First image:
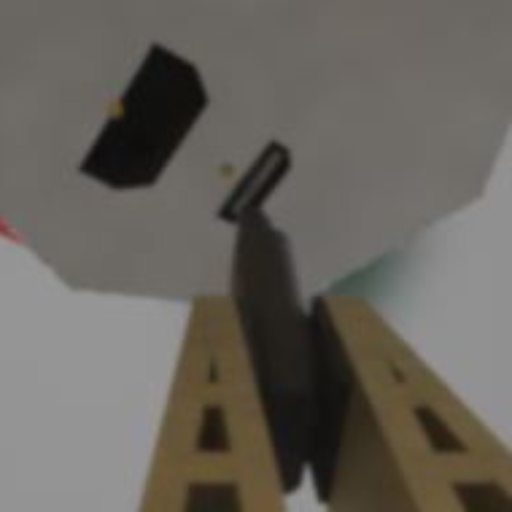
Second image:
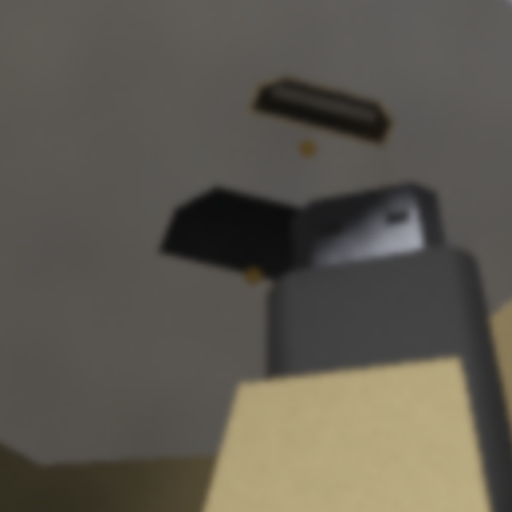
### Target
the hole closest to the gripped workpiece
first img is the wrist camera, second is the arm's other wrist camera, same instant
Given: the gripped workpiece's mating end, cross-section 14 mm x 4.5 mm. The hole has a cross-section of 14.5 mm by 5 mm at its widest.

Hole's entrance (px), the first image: (257, 186)
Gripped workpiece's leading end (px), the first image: (250, 248)
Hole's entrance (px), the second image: (324, 108)
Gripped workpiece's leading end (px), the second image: (364, 206)
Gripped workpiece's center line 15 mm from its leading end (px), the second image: (379, 344)
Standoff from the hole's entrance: 1.2 cm
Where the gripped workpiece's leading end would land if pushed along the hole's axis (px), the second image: (360, 119)
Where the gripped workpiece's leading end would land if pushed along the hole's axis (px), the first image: (241, 206)
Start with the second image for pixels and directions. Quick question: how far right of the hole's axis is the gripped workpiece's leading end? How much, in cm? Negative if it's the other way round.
0.4
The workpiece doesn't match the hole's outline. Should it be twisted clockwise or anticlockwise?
clockwise
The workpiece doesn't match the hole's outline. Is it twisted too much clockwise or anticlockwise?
anticlockwise
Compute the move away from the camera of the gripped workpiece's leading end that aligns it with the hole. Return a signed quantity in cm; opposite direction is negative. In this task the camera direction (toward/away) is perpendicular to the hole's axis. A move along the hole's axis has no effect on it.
-0.1
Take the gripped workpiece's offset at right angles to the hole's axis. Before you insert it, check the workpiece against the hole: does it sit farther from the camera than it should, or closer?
Farther
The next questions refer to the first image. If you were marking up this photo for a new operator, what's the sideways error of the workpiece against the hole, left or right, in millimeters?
Left, 3 mm
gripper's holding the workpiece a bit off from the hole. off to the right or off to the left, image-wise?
to the left
